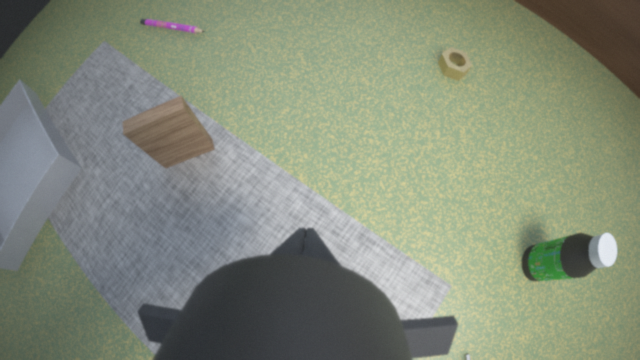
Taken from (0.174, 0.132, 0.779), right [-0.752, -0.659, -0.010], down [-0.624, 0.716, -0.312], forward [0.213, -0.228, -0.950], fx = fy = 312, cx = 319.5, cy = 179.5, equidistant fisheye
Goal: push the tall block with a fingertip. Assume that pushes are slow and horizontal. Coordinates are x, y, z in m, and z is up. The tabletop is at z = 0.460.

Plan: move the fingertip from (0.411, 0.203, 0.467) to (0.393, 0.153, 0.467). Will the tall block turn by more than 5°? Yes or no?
No

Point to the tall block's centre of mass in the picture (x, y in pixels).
(171, 136)
